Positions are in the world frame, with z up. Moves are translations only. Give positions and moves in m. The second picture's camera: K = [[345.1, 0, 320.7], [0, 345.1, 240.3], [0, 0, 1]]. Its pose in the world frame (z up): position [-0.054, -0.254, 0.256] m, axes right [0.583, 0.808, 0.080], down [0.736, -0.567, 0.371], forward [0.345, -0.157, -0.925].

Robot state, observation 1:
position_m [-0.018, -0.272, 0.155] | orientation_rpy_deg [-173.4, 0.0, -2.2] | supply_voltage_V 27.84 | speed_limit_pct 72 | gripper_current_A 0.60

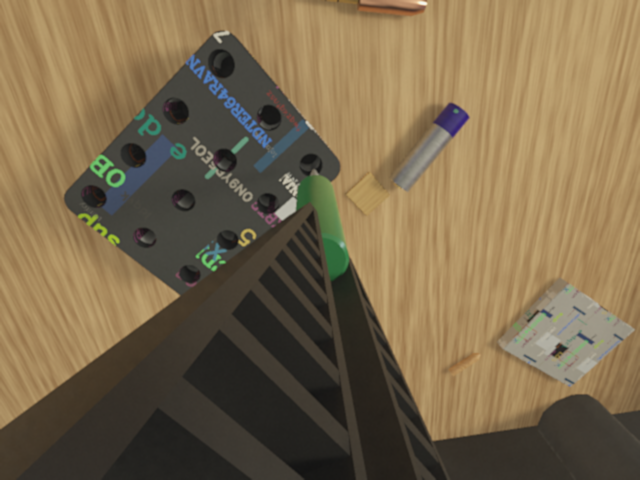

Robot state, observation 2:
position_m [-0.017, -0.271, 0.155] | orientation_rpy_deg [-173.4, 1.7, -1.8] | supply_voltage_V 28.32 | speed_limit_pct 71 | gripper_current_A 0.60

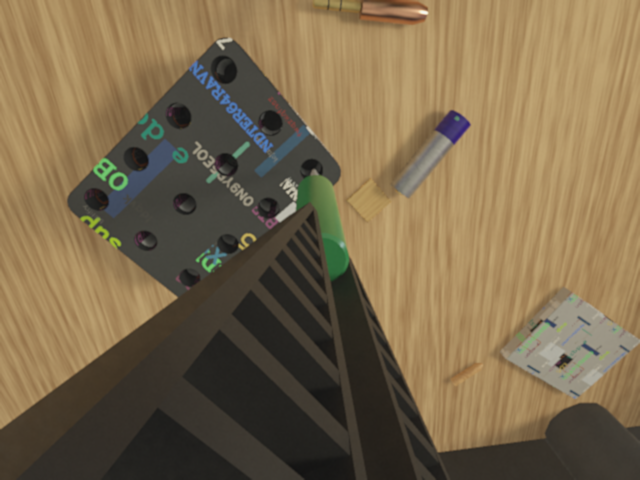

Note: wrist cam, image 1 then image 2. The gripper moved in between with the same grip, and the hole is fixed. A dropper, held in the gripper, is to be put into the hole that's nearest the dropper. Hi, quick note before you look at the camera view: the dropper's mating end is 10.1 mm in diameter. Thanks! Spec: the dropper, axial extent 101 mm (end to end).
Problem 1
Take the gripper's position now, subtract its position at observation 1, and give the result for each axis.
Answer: [0.001, 0.001, 0.000]
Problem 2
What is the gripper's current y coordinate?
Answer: -0.271 m
